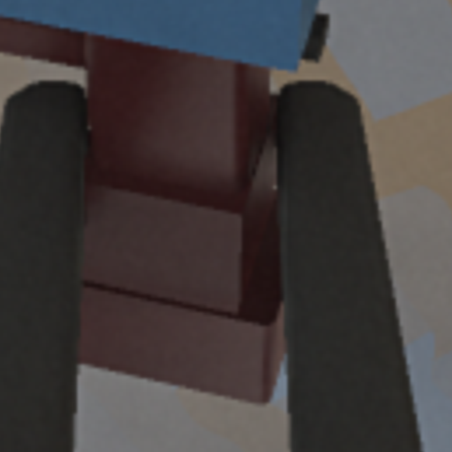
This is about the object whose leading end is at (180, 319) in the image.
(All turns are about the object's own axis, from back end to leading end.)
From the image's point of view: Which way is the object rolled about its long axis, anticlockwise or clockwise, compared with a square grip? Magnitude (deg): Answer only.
Clockwise, 15°
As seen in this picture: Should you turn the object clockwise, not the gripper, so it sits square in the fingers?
No
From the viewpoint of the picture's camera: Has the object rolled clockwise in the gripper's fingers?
Yes
